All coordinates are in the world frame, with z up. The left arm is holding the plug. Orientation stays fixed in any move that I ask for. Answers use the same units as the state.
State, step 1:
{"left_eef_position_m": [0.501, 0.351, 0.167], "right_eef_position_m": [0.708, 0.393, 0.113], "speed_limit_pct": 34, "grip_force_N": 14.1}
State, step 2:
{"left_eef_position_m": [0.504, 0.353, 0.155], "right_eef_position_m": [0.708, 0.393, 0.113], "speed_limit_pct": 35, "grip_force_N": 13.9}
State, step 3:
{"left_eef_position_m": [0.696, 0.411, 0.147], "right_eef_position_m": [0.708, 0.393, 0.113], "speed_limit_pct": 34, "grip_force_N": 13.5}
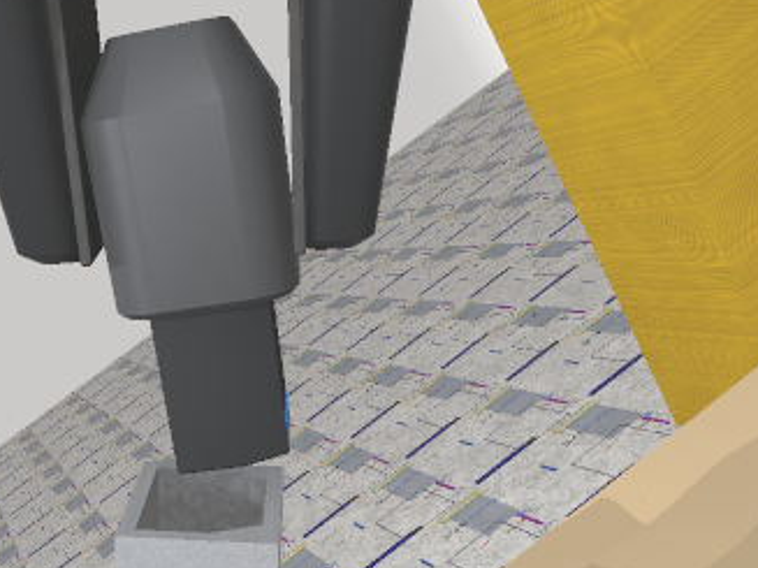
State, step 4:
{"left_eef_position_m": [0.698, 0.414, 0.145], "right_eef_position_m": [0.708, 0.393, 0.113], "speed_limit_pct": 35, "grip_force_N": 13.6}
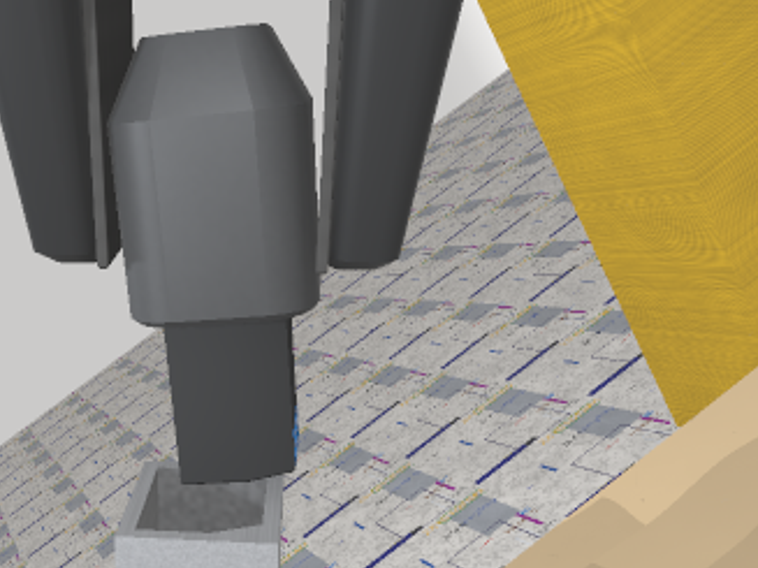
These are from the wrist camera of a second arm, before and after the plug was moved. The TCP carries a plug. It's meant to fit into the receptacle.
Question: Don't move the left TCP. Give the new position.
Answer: [0.698, 0.414, 0.145]
